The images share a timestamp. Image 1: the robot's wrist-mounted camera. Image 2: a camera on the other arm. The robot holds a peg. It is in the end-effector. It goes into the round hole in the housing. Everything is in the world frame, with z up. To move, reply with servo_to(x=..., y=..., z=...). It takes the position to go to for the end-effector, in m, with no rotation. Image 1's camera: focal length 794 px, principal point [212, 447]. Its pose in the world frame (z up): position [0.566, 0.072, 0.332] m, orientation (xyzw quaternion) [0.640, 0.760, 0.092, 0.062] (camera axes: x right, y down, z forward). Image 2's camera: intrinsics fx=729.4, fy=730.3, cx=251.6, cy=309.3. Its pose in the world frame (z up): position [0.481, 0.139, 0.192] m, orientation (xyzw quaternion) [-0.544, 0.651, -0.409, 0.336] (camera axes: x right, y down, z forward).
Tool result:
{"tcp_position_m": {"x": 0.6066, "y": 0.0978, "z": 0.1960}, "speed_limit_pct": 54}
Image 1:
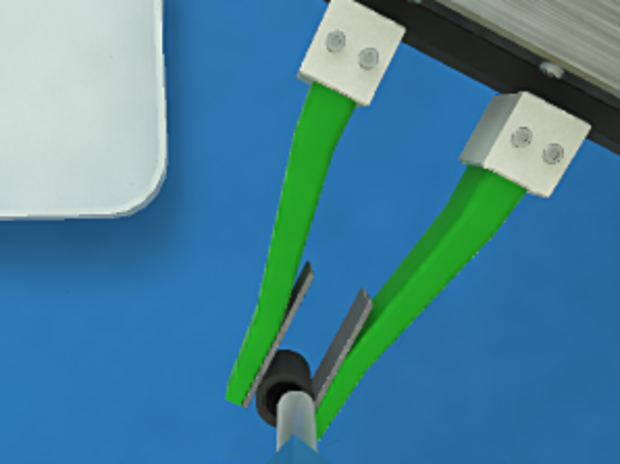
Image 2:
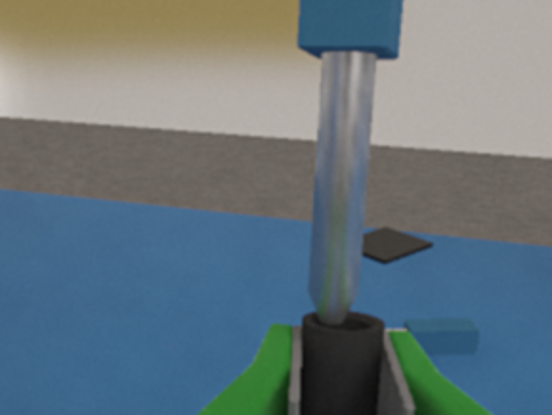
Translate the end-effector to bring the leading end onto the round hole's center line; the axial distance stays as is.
servo_to(x=0.6075, y=0.0952, z=0.1957)
